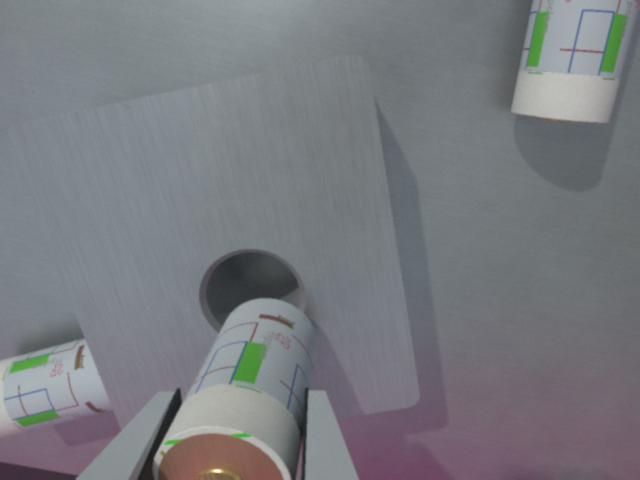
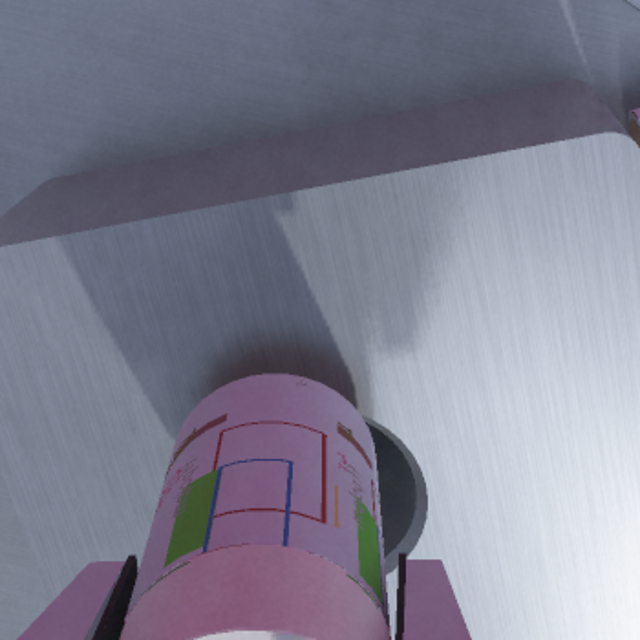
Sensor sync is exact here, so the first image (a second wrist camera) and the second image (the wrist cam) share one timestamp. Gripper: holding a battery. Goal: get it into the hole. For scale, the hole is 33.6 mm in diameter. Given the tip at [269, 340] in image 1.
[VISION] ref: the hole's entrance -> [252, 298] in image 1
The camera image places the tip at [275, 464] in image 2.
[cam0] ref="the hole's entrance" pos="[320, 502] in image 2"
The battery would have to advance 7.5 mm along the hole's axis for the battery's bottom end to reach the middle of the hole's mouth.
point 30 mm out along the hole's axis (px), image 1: [239, 345]
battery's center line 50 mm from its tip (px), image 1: [233, 449]
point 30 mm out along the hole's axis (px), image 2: [300, 619]
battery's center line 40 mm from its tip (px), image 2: [259, 628]
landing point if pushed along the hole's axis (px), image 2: [281, 440]
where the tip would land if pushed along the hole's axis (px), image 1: [271, 329]

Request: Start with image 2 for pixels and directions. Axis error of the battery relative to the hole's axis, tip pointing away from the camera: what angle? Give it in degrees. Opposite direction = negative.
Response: 2

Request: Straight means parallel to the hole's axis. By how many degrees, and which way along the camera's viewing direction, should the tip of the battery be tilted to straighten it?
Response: 2° toward the camera

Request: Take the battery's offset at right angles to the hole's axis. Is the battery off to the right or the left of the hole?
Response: It's off to the left.

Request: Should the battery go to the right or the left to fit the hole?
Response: It should go to the right.

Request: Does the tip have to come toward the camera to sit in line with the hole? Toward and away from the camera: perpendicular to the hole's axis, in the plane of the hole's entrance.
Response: no

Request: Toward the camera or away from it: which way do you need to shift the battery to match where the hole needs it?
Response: Away

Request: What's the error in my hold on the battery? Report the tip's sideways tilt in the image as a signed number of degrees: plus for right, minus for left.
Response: -5°

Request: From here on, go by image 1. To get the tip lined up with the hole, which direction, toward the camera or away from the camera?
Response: toward

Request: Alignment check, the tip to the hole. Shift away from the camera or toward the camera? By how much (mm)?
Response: toward, 10 mm
